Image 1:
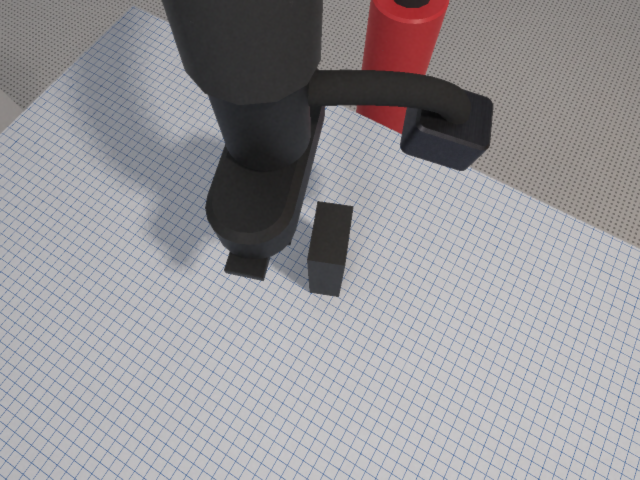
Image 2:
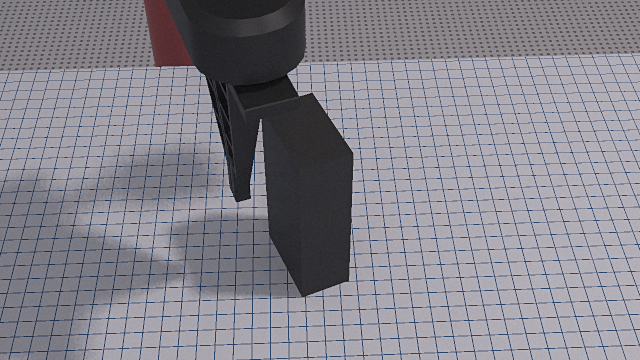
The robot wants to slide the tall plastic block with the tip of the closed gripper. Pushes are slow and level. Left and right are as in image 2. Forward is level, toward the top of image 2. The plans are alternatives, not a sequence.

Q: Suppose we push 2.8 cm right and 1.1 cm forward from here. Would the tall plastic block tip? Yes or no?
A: Yes

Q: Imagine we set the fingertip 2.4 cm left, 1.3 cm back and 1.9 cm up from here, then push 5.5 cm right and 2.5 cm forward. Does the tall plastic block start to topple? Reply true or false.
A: true

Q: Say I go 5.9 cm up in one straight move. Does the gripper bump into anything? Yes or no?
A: No

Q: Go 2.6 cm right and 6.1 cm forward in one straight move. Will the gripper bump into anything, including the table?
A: Yes.

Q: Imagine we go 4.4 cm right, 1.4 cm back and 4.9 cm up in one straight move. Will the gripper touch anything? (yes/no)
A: yes

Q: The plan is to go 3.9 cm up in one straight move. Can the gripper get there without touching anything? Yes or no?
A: Yes
